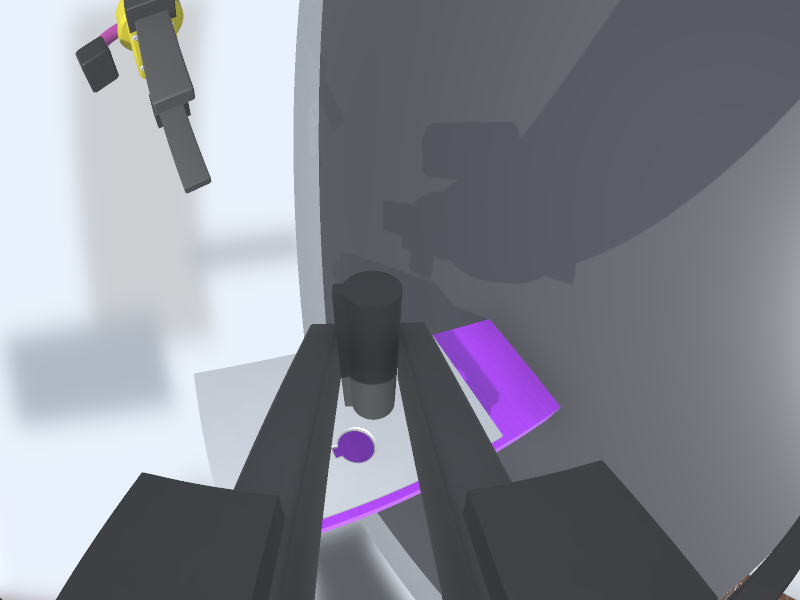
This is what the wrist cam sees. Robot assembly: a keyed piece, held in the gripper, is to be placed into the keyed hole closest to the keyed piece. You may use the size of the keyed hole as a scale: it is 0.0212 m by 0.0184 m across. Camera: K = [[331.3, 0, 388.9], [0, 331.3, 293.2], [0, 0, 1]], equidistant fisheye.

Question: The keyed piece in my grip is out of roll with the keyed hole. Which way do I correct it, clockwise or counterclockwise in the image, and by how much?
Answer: Counterclockwise, by 24°.

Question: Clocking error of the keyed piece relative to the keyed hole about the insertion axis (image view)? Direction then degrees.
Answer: CW 24 deg

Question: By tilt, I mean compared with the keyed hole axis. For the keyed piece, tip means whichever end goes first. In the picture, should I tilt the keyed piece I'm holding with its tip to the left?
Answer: Yes

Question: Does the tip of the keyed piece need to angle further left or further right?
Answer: Further left

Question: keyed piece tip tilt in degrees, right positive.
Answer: 11

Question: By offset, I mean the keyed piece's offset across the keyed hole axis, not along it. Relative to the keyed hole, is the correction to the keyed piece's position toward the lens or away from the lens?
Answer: Toward the lens

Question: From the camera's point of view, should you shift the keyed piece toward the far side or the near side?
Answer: The near side

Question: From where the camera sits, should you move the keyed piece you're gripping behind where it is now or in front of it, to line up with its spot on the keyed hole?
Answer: In front
